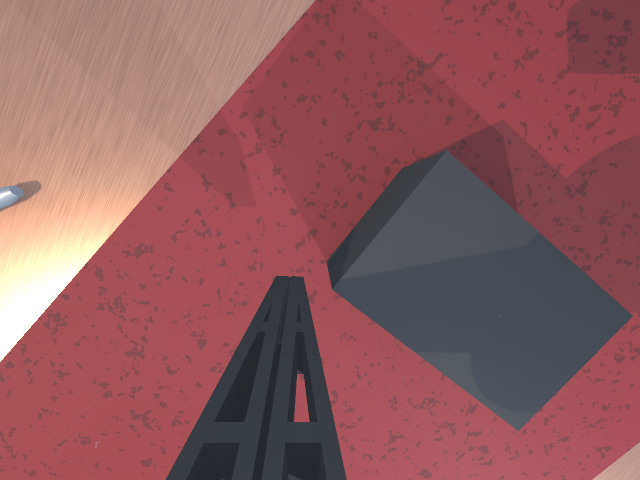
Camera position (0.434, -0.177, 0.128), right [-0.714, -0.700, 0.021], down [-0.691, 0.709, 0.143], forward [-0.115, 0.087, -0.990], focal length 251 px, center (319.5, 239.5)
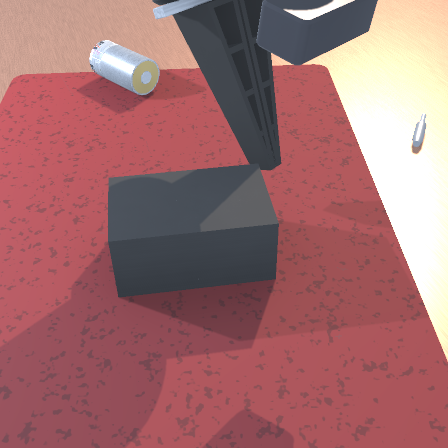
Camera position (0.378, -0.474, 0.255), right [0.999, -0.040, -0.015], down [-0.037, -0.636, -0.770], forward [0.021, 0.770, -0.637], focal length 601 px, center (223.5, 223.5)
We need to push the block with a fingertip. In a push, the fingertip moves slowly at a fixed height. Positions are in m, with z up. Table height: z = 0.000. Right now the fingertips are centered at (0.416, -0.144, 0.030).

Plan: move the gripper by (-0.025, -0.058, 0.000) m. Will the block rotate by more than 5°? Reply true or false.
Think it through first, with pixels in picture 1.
The push goes from (290, 293) to (436, 234).
In picture 1, it goes mostly right.
The center of mass is at (453, 283). Projected to the push's height, it's at (464, 290).
The push's line passes above the center of mass.
Pushing right, above the center of mass, turns it clockwise.
Answer: true

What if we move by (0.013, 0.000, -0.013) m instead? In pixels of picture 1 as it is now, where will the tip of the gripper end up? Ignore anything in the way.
(272, 263)

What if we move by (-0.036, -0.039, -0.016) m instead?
(405, 275)

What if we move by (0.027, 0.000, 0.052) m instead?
(160, 296)

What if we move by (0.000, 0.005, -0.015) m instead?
(286, 288)
